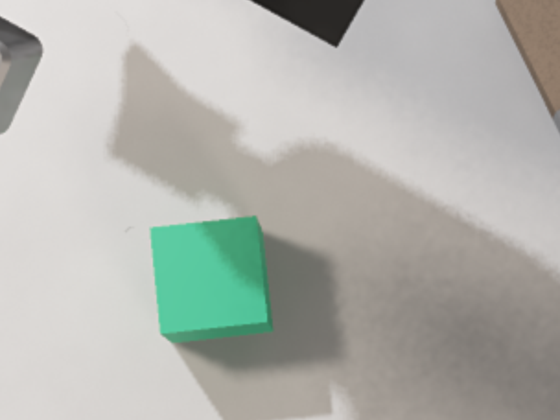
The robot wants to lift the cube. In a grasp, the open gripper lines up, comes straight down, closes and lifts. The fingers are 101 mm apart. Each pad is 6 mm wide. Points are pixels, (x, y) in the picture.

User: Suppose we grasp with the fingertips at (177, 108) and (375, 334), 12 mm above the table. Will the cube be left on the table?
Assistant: Yes.
